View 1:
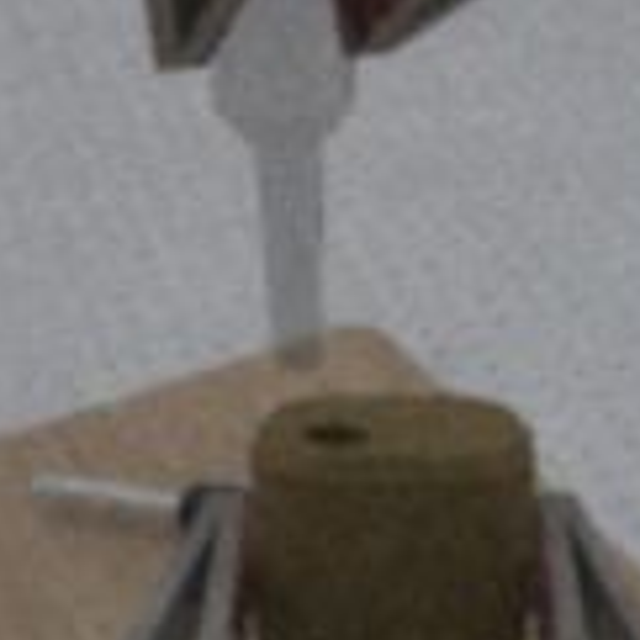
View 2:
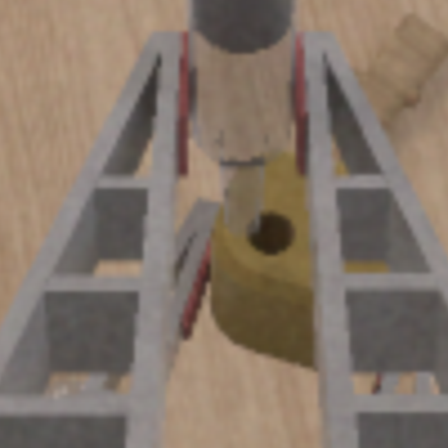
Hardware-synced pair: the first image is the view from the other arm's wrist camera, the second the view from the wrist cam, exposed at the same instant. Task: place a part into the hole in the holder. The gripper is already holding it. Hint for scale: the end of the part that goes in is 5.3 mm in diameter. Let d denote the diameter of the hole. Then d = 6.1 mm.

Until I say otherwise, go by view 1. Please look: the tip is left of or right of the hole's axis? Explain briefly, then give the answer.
Tip at (298, 362), hole at (335, 435)
Gap along the axis ≈ 7.3 mm
Pushed straight in, it lands at (300, 448)
Its miss has a component of 35.4 px left
Scale that way ≈ 11.95 px/mm
Offset = 35.4 / 11.95 = 3.0 mm
=> Left
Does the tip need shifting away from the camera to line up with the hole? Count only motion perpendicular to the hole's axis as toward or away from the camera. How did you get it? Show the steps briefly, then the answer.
View 1: tip at (298, 362), hole at (335, 435)
View 2: tip at (242, 220), hole at (270, 233)
Let g be the gap along the axis, d the offset away from view 1's camera, and s the offset to the right in view 1
s ≈ -3.0 mm
In view 1 it looks 5.9 mm out along the axis: 0.95 g + 0.31 d = 5.9
In view 2 it looks 1.2 mm out along the axis: 0.49 g + 0.86 d - 0.15 s = 1.2
Solving: g = 7.3 mm, d = -3.3 mm
=> Yes
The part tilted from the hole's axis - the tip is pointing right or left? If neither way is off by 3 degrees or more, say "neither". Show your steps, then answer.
Tip at (298, 362)
20 mm back along its center line: (286, 114)
If it were straight, that would be at (294, 113)
The difference has a component of 7.8 px left
At about 12.92 px/mm, that's 7.8 / 12.92 = 0.6 mm
Its tail end leans asin(0.6 / 20) = 2° that way, so its tip points right
=> neither
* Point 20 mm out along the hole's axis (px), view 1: (332, 199)
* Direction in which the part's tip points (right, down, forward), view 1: [0.03, 0.93, 0.38]
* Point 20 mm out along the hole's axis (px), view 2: (279, 146)
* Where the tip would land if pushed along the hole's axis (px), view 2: (240, 250)
